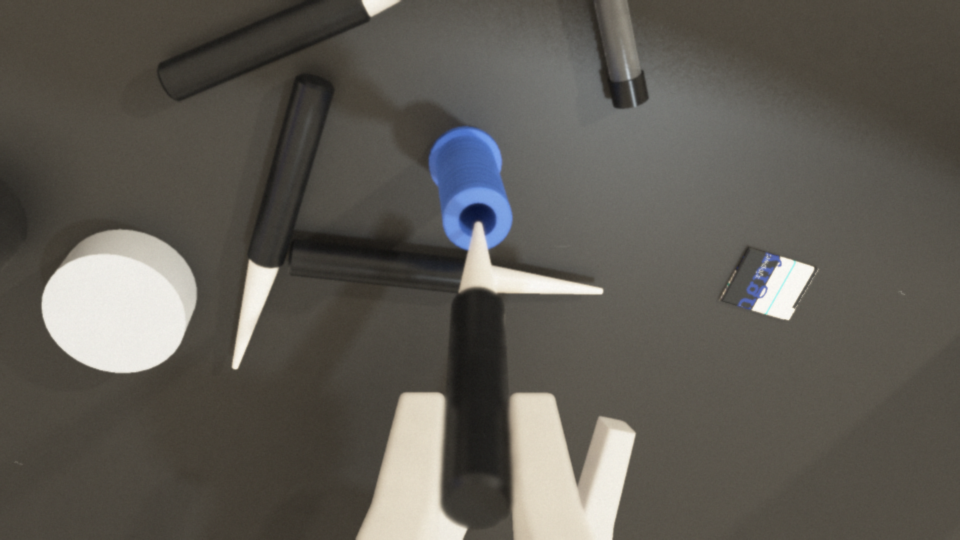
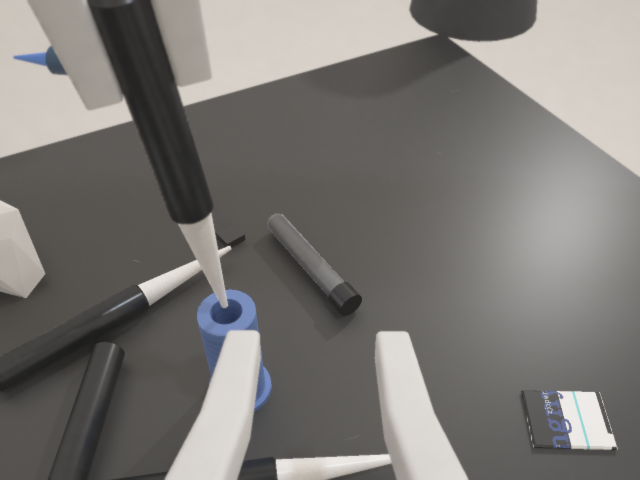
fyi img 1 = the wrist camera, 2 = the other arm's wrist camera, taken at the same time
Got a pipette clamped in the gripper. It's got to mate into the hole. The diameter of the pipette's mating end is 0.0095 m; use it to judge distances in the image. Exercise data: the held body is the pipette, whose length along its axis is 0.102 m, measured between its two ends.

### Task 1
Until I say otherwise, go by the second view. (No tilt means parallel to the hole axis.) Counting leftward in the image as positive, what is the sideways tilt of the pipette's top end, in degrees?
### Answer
5°

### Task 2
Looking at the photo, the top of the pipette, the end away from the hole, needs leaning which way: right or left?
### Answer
right
